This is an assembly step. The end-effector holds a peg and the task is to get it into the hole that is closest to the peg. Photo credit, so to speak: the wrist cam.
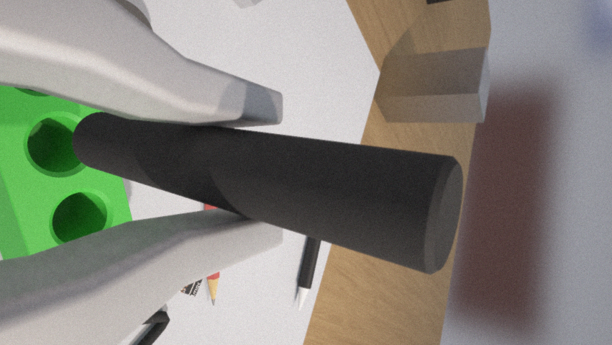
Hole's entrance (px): [61, 144]
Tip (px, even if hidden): [100, 140]
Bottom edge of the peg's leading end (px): [98, 165]
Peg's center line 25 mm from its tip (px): [145, 150]
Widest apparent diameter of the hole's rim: 61 px
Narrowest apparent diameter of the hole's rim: 57 px
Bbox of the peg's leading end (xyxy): [74, 114, 124, 165]
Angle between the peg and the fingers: 90 degrees
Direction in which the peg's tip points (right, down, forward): [-0.80, -0.14, 0.59]
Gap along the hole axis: 0.028 m
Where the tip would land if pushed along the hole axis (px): [62, 138]
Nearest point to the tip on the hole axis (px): [100, 147]
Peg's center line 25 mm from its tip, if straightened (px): [145, 143]
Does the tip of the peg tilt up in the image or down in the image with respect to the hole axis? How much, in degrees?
5 degrees up
